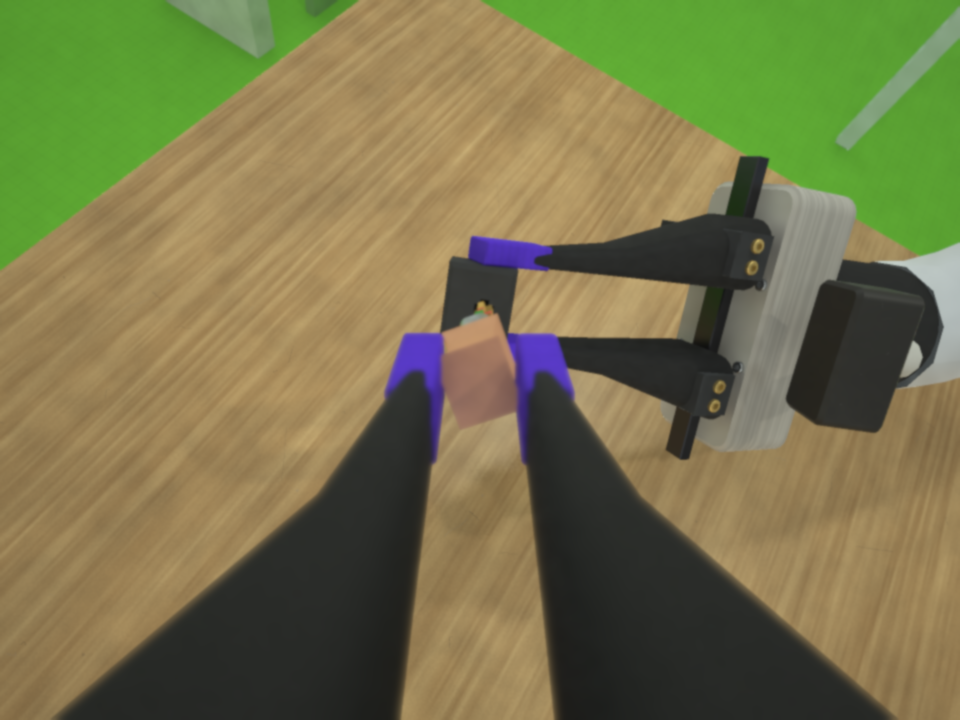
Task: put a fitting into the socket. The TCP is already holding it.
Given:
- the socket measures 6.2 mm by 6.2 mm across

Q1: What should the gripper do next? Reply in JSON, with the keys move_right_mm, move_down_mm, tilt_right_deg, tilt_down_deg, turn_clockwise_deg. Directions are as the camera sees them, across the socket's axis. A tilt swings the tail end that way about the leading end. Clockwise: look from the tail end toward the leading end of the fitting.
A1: {"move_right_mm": -0.2, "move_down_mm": 2.0, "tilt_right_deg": 0, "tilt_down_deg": 0, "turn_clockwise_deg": 28}
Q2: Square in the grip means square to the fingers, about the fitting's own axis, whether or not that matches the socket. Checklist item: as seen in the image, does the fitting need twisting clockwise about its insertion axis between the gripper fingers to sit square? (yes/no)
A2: Yes
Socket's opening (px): (483, 309)
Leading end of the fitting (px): (483, 310)
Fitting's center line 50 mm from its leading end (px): (481, 350)
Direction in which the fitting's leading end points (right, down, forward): [0.03, -0.27, 0.96]
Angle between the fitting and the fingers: 8°
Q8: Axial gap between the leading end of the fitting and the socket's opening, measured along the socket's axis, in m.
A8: Unclear when looking along the axis: about 0.000 to 0.017 m. A side view would help.
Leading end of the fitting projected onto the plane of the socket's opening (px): (484, 303)
